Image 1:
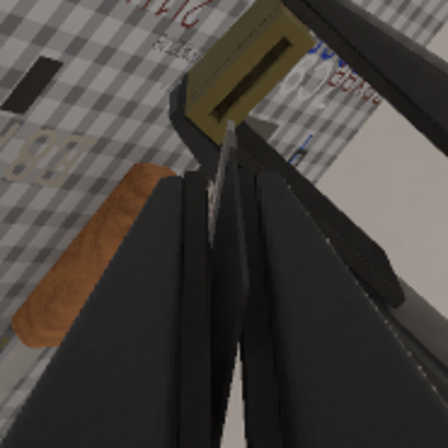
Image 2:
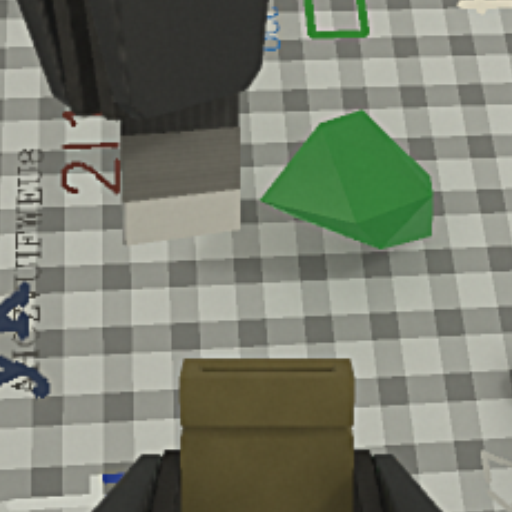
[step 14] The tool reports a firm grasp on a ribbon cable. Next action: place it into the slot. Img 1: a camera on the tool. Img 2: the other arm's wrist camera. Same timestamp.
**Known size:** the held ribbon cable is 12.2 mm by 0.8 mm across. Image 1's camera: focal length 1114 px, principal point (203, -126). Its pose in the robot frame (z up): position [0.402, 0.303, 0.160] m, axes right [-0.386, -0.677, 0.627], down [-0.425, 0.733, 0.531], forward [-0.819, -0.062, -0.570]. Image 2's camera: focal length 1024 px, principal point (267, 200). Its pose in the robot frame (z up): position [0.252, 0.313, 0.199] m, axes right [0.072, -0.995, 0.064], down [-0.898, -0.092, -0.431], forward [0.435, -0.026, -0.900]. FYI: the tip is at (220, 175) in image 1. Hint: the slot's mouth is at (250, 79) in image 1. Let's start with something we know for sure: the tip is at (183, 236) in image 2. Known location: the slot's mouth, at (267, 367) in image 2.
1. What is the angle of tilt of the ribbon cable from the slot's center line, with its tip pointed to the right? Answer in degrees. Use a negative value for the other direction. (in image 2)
0

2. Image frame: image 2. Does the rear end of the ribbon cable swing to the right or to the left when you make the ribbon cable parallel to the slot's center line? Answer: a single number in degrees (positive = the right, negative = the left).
0

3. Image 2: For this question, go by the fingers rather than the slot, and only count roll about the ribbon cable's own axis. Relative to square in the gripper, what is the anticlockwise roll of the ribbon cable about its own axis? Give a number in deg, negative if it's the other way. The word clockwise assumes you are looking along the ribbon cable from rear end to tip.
-12

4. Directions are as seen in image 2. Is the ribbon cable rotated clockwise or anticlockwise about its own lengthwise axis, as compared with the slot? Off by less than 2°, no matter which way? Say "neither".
Anticlockwise

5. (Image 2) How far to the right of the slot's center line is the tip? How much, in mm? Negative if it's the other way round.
-8

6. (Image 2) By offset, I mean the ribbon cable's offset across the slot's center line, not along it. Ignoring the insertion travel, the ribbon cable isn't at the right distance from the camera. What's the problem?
It's too close to the camera.

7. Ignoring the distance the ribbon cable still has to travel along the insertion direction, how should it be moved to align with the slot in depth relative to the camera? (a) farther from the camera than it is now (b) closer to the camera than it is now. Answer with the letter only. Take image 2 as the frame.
a
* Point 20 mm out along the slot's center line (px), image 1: (259, 124)
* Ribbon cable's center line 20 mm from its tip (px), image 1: (224, 246)
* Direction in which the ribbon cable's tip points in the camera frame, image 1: [0.00, -0.05, 1.00]
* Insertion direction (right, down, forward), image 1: [0.00, -0.05, 1.00]
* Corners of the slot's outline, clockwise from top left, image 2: (202, 365), (331, 365), (332, 370), (201, 370)
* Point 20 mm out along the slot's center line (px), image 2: (267, 168)
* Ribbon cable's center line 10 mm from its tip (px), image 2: (182, 131)
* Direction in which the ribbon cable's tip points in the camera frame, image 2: [0.00, 0.98, 0.19]
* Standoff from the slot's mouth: 14 mm
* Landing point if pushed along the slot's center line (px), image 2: (185, 375)
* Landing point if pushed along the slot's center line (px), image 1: (218, 138)
